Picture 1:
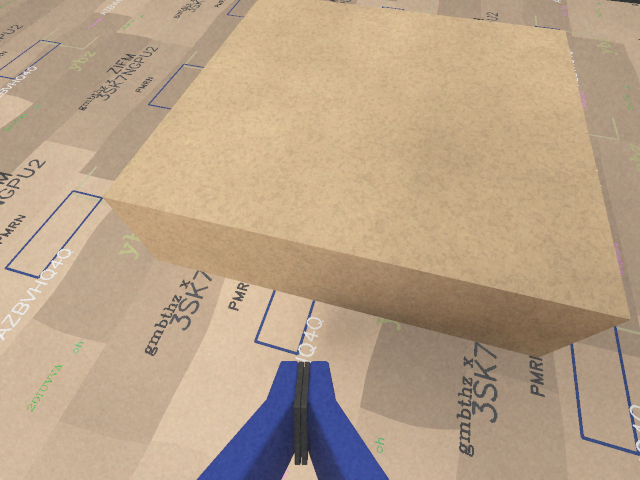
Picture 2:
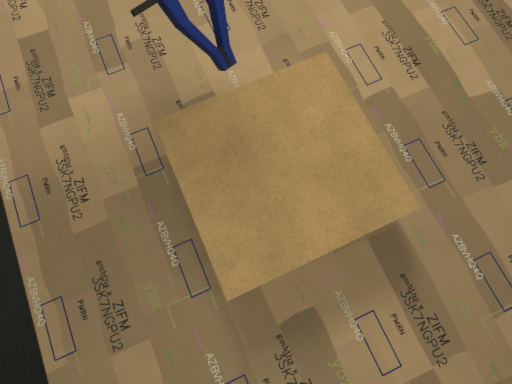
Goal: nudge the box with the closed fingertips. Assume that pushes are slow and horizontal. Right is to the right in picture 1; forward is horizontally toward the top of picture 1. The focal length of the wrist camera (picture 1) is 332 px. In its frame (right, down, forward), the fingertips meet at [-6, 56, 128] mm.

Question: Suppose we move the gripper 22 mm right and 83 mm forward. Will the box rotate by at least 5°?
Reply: No.

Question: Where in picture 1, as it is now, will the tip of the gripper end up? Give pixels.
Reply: [351, 213]
